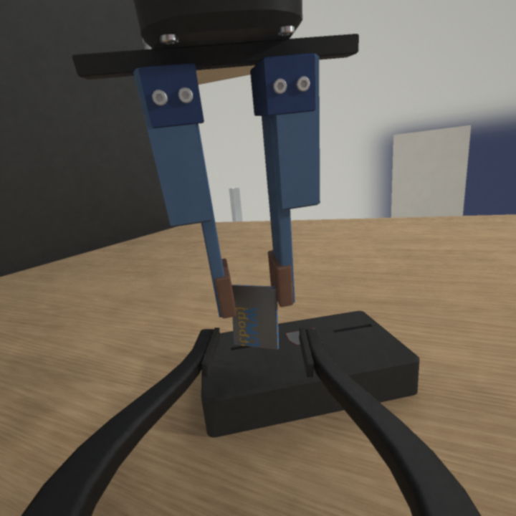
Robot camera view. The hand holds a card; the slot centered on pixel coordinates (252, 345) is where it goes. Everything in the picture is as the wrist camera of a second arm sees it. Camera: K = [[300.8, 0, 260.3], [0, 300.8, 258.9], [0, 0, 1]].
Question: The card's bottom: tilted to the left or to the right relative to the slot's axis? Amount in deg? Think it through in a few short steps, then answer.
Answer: Bottom at (255, 346)
30 mm back along its center line: (253, 289)
If it were straight, that would be at (250, 292)
The difference has a component of 3.4 px to the right
At about 2.03 px/mm, that's 3.4 / 2.03 = 1.7 mm
Its rear end leans asin(1.7 / 30) = 3° that way, so its bottom points to the left
Answer: 3° left

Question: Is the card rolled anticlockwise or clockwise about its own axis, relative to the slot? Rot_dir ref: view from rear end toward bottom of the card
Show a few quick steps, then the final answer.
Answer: Across its bottom, its midline runs from (234, 343) to (278, 349)
Matched to the slot, that would run from (232, 349) to (278, 344)
So it's rolled about 30° clockwise
Answer: Clockwise

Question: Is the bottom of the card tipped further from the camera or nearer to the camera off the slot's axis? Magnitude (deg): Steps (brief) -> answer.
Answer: If it were straight, the card would be seen about 59° from end-on
It's seen about 66° from end-on
Its rear end leans 66 - 59 = 7° further from the camera, so its bottom points nearer to the camera
Answer: 7° nearer

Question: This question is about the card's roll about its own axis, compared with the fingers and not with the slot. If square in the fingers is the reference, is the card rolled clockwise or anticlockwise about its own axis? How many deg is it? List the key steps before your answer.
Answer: Across its bottom, its midline runs from (234, 343) to (278, 349)
Square in the fingers, that would run from (232, 348) to (278, 344)
So it's rolled about 29° clockwise
Answer: 29° clockwise

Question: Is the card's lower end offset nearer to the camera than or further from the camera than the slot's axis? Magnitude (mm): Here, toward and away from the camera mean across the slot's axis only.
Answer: 19.3 mm nearer

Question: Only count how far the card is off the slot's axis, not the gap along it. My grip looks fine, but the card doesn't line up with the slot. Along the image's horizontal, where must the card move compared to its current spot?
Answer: To the left of it.

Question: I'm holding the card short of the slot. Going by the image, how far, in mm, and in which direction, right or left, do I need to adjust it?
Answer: 1.9 mm, left

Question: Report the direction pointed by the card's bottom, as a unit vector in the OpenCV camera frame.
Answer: [0.04, 0.99, 0.14]

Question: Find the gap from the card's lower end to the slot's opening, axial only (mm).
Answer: 10.7

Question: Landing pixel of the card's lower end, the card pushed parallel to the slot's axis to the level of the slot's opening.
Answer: (257, 364)

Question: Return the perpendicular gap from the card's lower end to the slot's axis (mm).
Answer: 19.4
